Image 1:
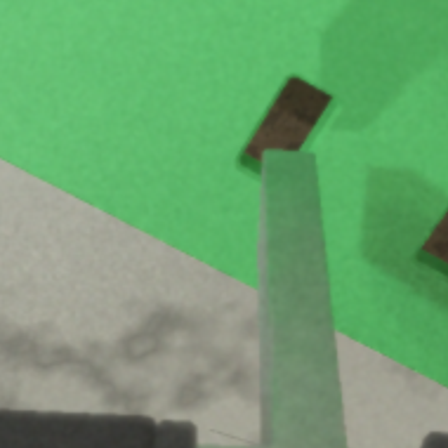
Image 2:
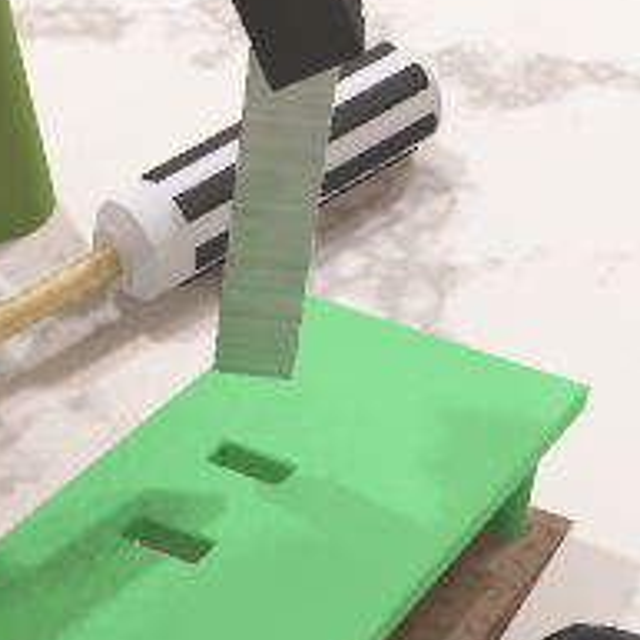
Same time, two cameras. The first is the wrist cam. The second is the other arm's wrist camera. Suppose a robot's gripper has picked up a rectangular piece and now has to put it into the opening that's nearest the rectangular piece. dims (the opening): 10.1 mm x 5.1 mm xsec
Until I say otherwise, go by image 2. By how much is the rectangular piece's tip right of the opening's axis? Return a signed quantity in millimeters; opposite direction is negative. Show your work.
Tip at (253,367), opening at (250,462)
Gap along the axis ≈ 12.4 mm
Pushed straight in, it lands at (243,460)
Its miss has a component of 6.2 px left
Scale that way ≈ 8.28 px/mm
Offset = 6.2 / 8.28 = 0.7 mm
Final answer: -0.7
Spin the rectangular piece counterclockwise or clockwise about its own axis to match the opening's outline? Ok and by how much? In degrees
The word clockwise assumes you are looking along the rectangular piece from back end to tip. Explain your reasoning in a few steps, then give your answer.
Across its tip, its midline runs from (213,362) to (293,372)
Matched to the opening, that would run from (218,354) to (288,381)
So it's rolled about 27° counterclockwise
Final answer: clockwise, 27°
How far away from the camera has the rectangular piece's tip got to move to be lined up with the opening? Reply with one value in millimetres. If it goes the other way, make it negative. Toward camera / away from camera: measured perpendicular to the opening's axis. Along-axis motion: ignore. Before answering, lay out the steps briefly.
Image 2: tip at (253,367), opening at (250,462)
Image 1: tip at (285,201), opening at (287,134)
Let g be the gap along the axis, d the offset away from image 2's camera, and s the offset to the right in image 2
s ≈ -0.8 mm
In image 2 it looks 10.7 mm out along the axis: 0.85 g + 0.52 d = 10.7
In image 1 it looks -0.2 mm across the axis (right is positive): -1.0 d + 0.09 s = -0.2
Solving: g = 12.5 mm, d = 0.1 mm
Final answer: -0.1
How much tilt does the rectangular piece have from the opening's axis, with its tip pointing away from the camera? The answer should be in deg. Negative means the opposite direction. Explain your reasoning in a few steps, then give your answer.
If it were straight, the rectangular piece would be seen about 61° from end-on
It's seen about 60° from end-on
Its back end leans 61 - 60 = 1° closer to the camera, so its tip points farther from the camera
Final answer: 1
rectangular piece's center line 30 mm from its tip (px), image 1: (297,386)
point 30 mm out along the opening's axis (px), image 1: (289,296)
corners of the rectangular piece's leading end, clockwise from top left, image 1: (263,148), (315,151), (307,252), (256,249)
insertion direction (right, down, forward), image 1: [-0.01, -0.55, 0.83]
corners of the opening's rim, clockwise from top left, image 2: (203,457), (224,439), (296,466), (276,484)
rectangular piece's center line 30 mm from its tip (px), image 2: (287,110)
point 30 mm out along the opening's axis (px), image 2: (274,222)
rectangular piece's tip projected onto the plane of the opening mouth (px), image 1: (285,141)
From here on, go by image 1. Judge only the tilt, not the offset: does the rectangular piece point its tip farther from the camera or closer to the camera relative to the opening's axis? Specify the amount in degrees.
farther, 2°
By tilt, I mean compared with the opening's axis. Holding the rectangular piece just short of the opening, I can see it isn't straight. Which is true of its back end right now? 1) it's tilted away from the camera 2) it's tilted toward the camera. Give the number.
2
